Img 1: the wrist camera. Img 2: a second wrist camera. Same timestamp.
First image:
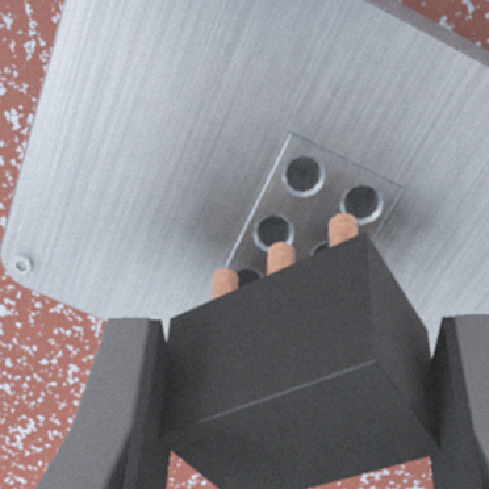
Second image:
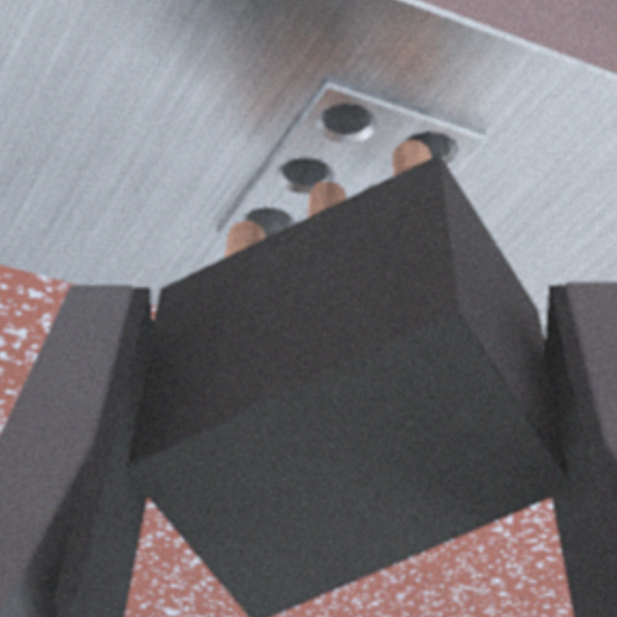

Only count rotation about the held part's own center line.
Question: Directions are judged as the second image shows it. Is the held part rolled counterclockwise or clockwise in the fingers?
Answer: counterclockwise

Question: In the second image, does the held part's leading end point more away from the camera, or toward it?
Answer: away
